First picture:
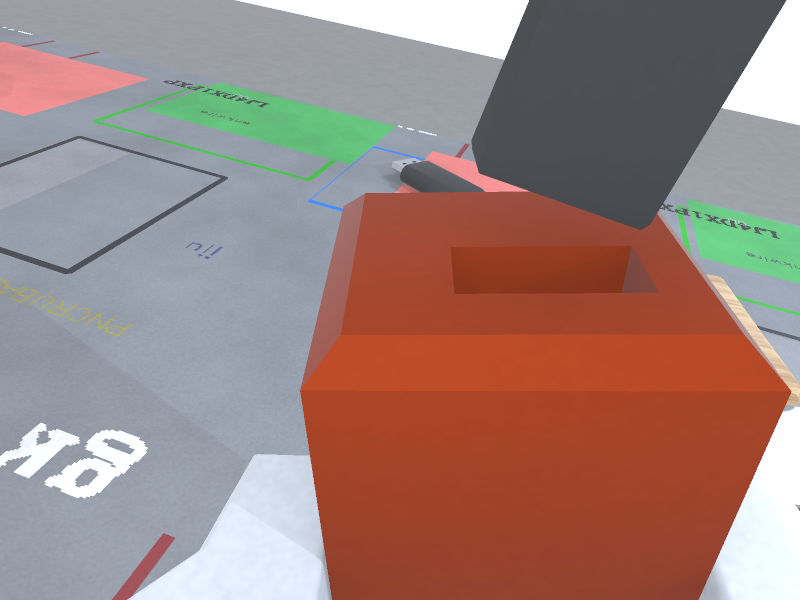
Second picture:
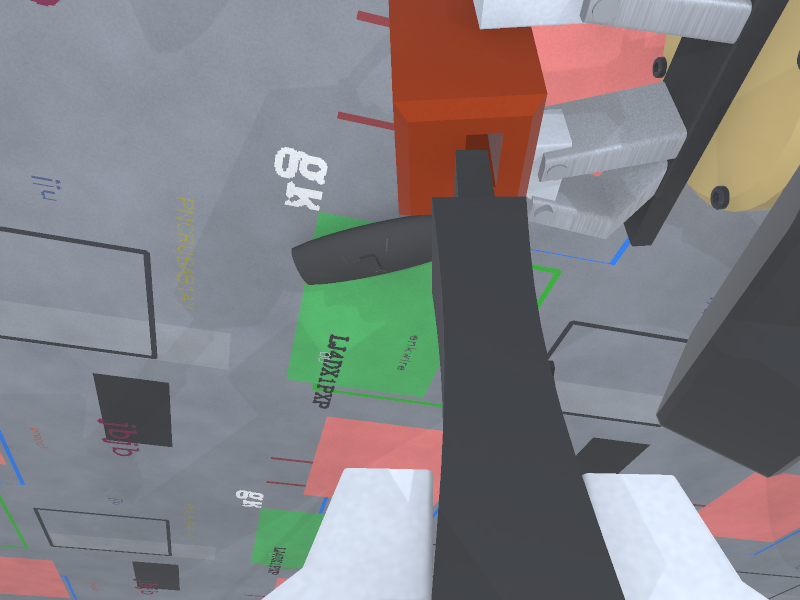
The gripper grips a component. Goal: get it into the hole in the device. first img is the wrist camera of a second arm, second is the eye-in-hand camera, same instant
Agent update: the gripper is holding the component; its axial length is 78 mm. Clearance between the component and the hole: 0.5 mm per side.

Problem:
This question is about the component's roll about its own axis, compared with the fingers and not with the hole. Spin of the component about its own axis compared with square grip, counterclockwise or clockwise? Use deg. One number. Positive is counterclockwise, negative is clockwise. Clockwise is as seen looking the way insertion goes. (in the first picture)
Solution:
0
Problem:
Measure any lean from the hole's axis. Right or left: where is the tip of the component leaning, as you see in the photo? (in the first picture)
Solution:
left
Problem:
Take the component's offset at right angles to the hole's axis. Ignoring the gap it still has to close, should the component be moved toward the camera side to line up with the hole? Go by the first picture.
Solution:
Yes
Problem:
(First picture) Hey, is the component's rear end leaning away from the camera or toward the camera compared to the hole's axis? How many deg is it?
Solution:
Away, 9°
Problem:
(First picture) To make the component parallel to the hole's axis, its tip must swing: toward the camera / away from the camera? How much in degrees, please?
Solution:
Away, 9°
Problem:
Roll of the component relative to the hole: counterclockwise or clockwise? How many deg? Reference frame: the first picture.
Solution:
0°
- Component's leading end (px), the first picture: (553, 188)
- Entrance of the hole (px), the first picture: (547, 268)
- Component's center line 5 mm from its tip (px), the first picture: (588, 119)
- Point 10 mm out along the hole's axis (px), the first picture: (566, 126)
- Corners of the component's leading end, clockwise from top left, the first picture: (472, 150), (618, 202), (640, 230), (478, 173)
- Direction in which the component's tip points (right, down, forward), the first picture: [-0.33, 0.81, 0.48]
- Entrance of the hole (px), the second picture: (481, 162)
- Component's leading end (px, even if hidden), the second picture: (469, 181)
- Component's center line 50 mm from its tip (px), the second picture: (491, 392)
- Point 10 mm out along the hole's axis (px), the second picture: (488, 205)
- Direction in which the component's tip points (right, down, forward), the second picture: [0.05, -0.61, 0.79]
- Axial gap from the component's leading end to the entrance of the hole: 5 mm
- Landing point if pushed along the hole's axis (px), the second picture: (467, 161)
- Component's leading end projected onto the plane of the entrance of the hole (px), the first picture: (546, 249)
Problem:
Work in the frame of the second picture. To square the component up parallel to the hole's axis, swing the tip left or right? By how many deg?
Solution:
0°
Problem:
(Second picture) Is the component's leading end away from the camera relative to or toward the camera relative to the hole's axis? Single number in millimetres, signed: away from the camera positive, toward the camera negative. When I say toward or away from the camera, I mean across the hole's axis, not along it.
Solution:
-1
